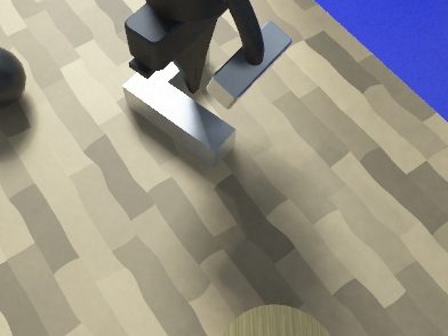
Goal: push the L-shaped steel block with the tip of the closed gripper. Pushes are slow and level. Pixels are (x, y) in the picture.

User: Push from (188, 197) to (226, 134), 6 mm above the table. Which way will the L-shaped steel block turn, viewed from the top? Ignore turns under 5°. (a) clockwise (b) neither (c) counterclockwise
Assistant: c

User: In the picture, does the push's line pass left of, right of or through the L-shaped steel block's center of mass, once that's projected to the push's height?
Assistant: Right of it

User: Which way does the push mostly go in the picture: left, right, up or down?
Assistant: up
